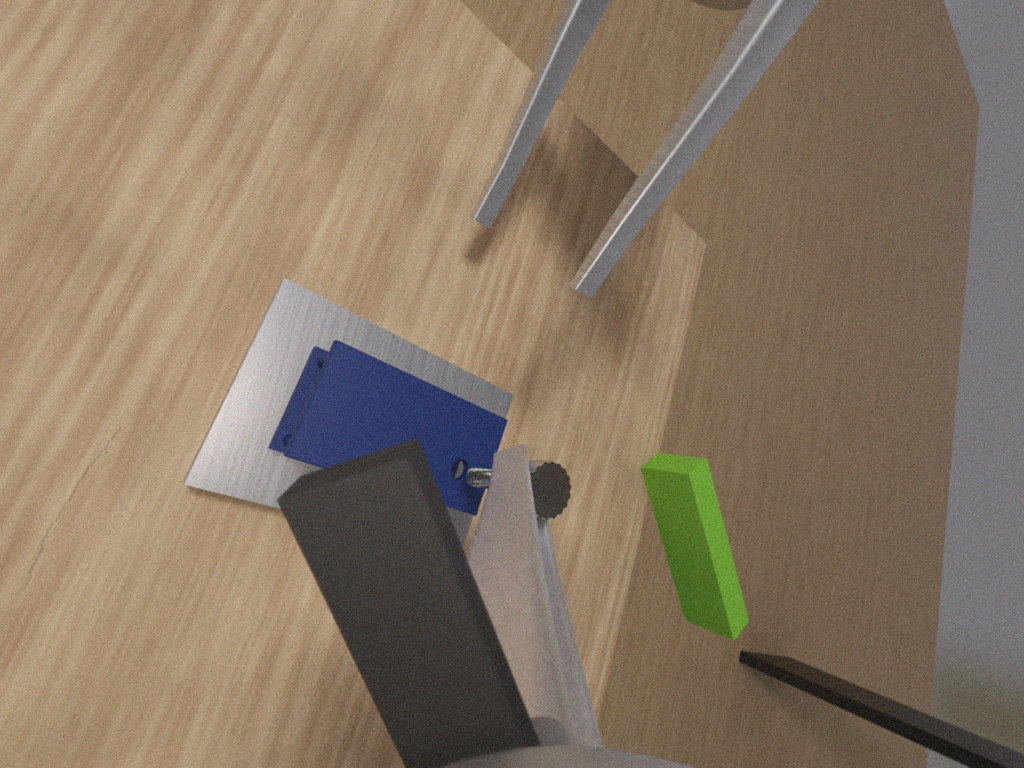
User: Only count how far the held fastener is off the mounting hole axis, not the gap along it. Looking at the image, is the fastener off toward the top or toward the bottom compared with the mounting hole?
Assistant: It's off toward the bottom of the image.

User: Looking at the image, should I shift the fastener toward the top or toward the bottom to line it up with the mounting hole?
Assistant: Shift it toward the top of the image.

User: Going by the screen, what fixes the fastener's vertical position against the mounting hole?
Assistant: Bring it higher

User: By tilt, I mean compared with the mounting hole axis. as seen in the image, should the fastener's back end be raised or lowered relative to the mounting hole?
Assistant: it should be lowered.

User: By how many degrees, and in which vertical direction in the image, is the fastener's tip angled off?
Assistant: 2.0° down

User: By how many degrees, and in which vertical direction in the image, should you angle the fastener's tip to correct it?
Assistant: 2.0° up

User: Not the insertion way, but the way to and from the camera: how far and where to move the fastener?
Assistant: 0.8 mm closer to the camera

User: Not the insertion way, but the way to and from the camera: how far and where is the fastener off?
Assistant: 0.8 mm too far from the camera

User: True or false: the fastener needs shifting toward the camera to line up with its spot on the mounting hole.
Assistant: True

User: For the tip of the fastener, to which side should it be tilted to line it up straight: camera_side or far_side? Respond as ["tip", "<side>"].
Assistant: ["tip", "camera_side"]

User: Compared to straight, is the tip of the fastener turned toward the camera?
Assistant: No
